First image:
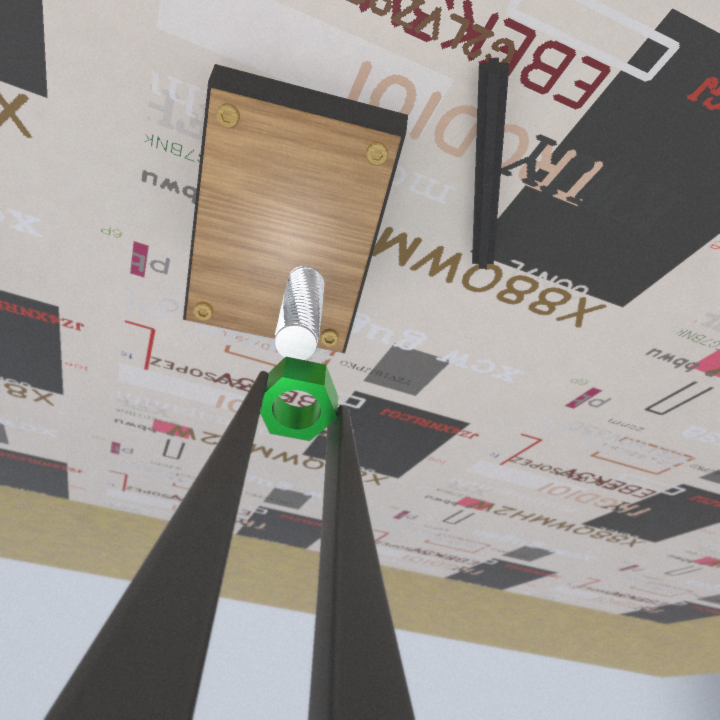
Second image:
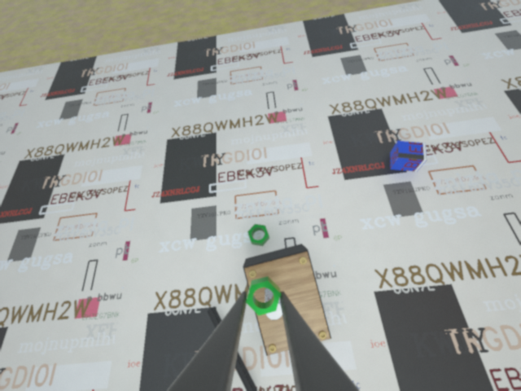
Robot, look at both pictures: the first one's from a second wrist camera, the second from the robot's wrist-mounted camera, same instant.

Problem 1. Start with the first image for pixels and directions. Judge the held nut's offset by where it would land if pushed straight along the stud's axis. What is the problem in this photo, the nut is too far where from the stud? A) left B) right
B

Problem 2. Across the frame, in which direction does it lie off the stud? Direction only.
right

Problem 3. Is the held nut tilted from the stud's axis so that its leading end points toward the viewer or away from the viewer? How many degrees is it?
0 degrees

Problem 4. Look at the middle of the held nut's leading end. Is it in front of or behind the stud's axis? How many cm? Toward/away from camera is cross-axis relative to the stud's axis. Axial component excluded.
behind, 1.40 cm

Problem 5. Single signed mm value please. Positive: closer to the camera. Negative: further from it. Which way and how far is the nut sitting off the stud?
-14.0
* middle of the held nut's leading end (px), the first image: (299, 387)
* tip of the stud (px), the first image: (295, 343)
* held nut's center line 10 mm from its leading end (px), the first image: (296, 409)
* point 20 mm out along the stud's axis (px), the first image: (288, 387)
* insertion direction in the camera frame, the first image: [0.00, -0.54, 0.84]
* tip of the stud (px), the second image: (274, 311)
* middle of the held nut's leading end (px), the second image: (263, 292)
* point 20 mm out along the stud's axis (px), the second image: (275, 326)
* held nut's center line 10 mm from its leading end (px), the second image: (263, 298)
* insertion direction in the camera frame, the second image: [0.00, 0.00, 1.00]
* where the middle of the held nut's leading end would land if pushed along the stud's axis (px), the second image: (263, 292)
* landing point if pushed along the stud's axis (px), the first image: (299, 387)

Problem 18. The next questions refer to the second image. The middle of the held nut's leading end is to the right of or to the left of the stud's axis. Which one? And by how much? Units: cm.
left, 0.63 cm

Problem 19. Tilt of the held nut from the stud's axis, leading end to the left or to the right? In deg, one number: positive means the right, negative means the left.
0

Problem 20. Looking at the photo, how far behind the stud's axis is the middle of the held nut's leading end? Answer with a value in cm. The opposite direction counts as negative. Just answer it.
-1.28

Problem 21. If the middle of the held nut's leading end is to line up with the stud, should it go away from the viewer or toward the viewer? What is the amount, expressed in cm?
away, 1.28 cm
